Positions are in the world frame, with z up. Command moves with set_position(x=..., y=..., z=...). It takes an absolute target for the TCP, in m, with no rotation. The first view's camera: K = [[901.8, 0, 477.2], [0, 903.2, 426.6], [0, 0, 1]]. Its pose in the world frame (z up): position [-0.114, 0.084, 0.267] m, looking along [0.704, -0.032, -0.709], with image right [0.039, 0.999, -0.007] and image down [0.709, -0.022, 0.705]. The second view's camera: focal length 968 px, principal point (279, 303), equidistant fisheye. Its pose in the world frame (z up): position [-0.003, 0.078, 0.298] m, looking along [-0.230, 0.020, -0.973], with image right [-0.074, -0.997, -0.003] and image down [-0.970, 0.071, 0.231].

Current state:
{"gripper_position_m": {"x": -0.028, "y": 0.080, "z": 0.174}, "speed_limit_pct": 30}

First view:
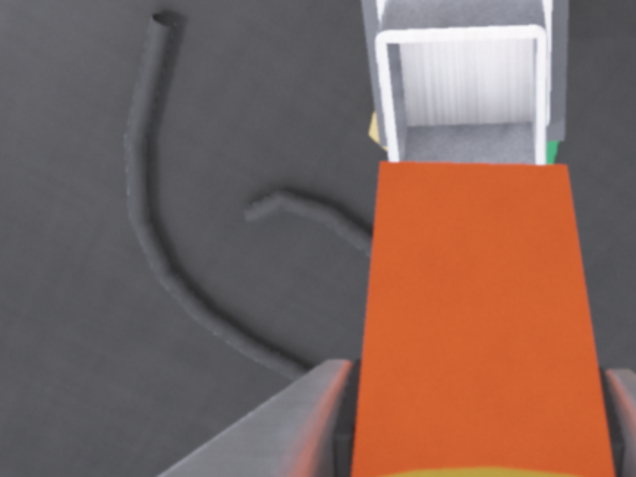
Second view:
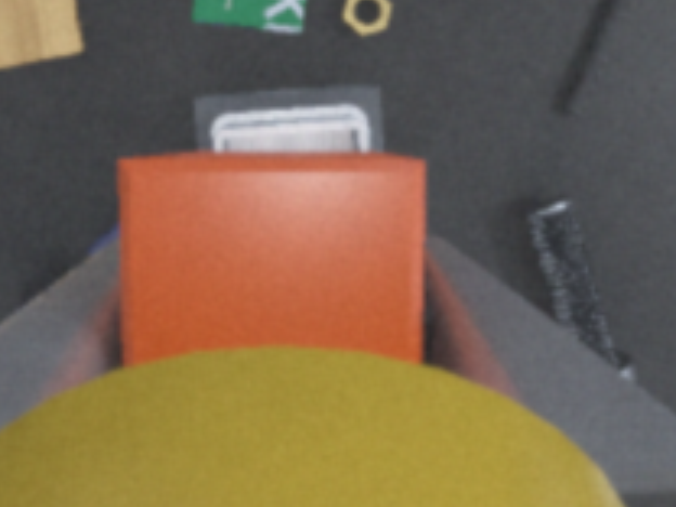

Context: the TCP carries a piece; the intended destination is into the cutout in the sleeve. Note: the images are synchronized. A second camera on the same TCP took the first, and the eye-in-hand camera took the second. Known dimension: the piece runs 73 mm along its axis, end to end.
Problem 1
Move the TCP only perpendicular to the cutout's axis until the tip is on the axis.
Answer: set_position(x=-0.028, y=0.078, z=0.174)

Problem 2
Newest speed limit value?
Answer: 30%
